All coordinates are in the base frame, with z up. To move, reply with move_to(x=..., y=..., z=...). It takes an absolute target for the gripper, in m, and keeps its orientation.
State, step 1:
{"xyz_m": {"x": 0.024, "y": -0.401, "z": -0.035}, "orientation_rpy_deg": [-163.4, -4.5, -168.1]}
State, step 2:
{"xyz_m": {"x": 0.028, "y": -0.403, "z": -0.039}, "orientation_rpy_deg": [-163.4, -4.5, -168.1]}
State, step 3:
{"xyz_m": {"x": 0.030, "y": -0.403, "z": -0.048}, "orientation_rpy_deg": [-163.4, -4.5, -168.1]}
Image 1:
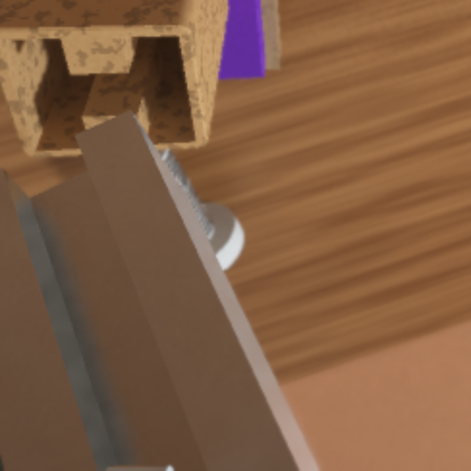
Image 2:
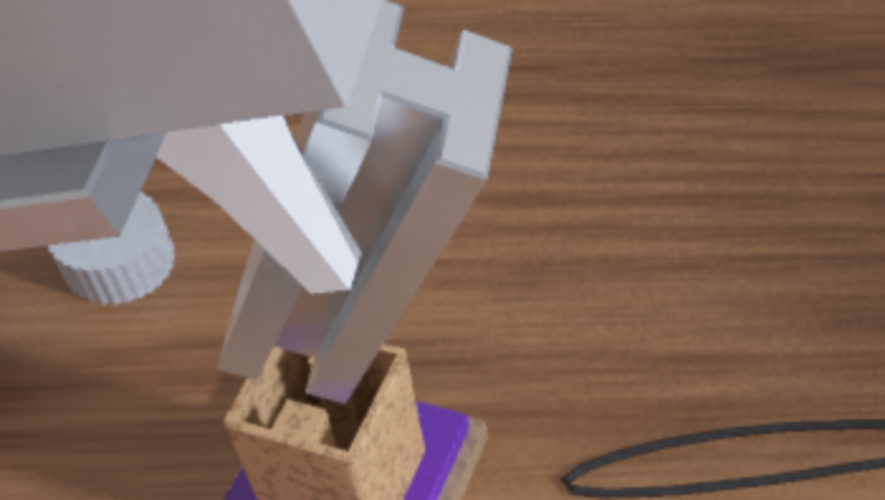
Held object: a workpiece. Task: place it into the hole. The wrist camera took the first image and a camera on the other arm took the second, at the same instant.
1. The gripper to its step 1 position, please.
move_to(x=0.024, y=-0.401, z=-0.035)
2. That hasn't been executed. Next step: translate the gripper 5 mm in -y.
move_to(x=0.030, y=-0.408, z=-0.048)
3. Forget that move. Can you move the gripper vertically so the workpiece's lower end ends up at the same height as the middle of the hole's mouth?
move_to(x=0.030, y=-0.403, z=-0.066)
